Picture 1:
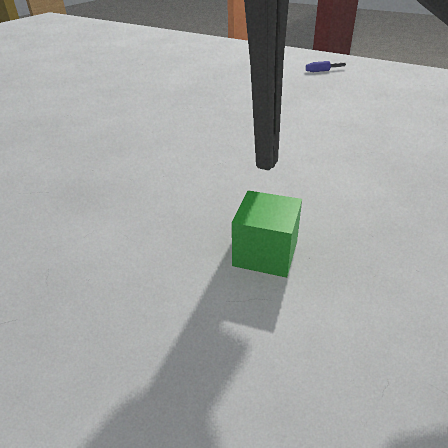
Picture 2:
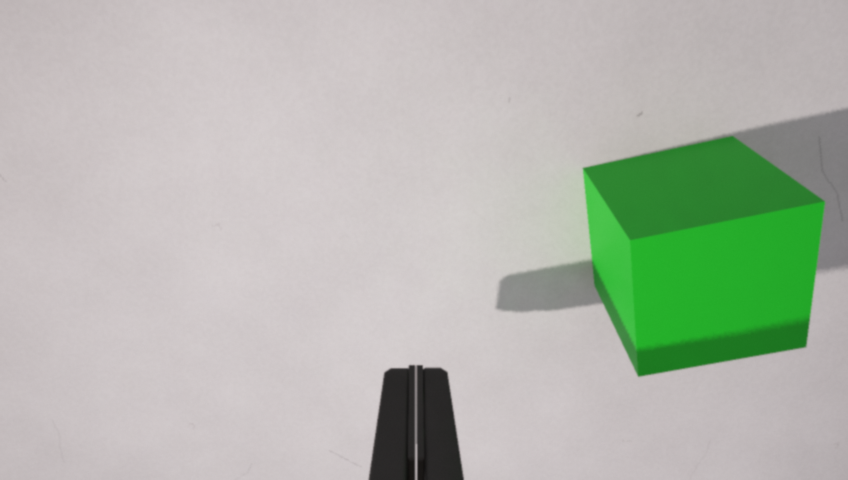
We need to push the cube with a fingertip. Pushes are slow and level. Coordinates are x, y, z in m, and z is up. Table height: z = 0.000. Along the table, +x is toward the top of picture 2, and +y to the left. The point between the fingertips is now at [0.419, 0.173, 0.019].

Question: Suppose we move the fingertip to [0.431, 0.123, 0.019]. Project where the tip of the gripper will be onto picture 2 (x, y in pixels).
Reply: [712, 327]

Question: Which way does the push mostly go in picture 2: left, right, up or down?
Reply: right

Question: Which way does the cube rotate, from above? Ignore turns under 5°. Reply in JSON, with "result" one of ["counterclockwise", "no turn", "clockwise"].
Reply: {"result": "counterclockwise"}
